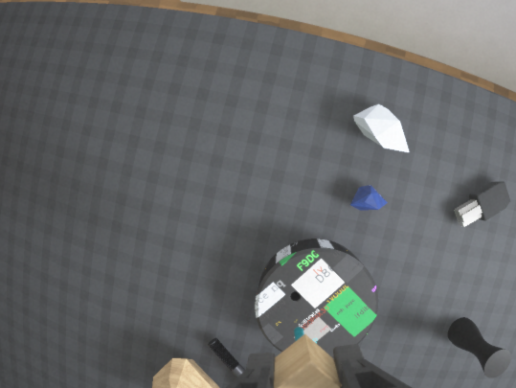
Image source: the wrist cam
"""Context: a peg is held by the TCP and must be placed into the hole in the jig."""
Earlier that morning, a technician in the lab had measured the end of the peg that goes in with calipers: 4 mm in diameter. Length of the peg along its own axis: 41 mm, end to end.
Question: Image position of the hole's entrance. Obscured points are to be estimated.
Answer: (295, 296)

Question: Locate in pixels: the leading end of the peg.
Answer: (298, 330)

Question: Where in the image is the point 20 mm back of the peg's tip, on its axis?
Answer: (302, 355)

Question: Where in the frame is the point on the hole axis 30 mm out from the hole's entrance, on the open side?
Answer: (297, 319)

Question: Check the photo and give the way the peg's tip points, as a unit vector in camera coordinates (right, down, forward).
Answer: [-0.03, -0.04, 1.00]

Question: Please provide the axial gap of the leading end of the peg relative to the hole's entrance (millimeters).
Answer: 39

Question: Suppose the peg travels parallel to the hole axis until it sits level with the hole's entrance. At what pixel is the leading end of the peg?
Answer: (295, 298)

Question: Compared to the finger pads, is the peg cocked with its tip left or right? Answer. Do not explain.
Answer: left

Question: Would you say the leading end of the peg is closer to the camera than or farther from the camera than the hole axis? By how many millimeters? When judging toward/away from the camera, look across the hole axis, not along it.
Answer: 1 mm farther

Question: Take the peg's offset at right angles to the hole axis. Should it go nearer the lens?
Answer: Yes

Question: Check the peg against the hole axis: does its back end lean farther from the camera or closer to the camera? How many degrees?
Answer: 2° farther

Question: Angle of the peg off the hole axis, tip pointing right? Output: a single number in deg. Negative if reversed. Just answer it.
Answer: -2
